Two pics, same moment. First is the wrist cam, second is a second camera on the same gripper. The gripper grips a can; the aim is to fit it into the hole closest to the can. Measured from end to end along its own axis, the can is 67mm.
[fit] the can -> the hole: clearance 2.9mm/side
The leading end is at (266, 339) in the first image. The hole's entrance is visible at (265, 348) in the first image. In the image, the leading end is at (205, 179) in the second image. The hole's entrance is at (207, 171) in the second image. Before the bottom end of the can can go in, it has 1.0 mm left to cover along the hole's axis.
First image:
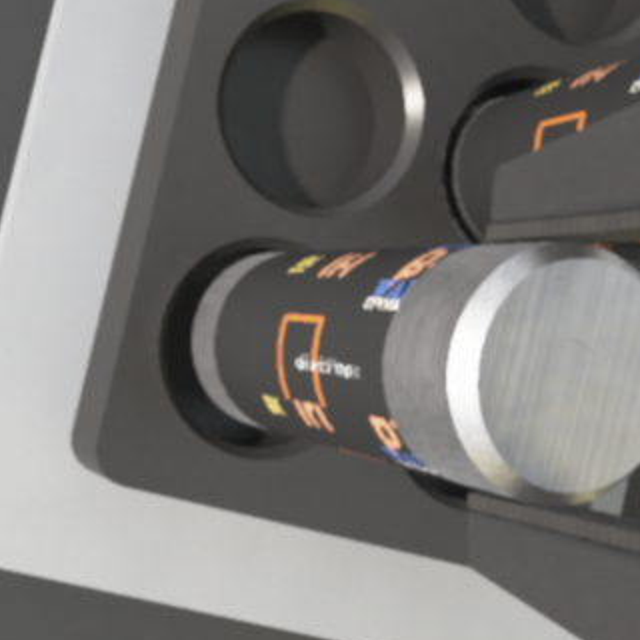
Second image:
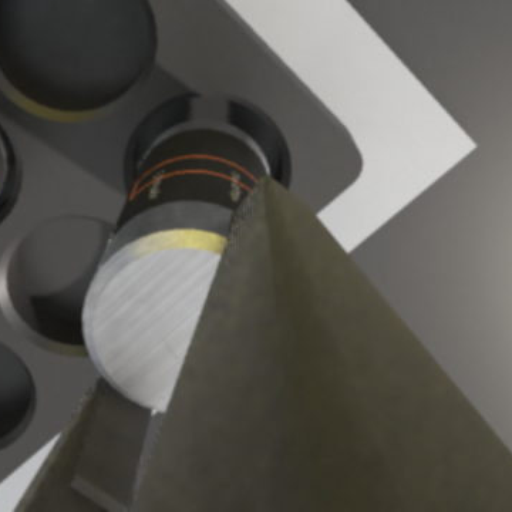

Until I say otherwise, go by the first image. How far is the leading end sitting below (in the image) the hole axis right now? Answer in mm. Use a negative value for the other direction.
-1.6
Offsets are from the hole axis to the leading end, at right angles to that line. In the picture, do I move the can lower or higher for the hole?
Move it lower in the picture.
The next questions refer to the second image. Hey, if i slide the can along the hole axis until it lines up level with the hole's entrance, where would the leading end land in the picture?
(205, 178)
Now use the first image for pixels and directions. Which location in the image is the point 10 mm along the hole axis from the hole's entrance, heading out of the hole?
(293, 350)
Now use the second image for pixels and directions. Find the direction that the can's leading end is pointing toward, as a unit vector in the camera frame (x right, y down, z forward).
[-0.01, -0.23, 0.97]
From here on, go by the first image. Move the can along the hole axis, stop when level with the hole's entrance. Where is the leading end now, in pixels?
(263, 339)
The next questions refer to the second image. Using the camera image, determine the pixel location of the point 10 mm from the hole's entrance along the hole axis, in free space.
(206, 188)
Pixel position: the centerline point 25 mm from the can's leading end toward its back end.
(199, 220)
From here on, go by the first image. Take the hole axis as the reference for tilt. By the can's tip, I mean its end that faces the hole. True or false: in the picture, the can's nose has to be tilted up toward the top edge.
False
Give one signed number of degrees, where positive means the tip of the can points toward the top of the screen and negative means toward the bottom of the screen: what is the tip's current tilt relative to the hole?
1.9
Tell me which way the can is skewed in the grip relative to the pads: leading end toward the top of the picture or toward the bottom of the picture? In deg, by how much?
Up, 1.9 deg
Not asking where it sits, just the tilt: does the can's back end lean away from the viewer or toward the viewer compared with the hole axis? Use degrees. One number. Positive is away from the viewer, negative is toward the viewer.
+3.1
